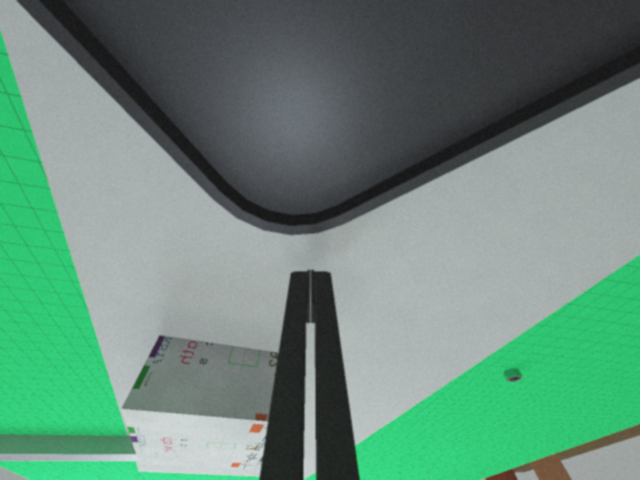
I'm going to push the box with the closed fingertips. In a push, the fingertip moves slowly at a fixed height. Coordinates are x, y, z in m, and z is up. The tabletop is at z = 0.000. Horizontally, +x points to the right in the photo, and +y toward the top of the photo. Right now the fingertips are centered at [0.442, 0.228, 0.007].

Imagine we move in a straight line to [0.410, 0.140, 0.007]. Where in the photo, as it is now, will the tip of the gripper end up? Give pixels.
[263, 374]

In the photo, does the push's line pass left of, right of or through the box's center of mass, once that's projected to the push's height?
Right of it

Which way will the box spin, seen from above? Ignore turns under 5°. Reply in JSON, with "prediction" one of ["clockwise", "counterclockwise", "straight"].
{"prediction": "clockwise"}
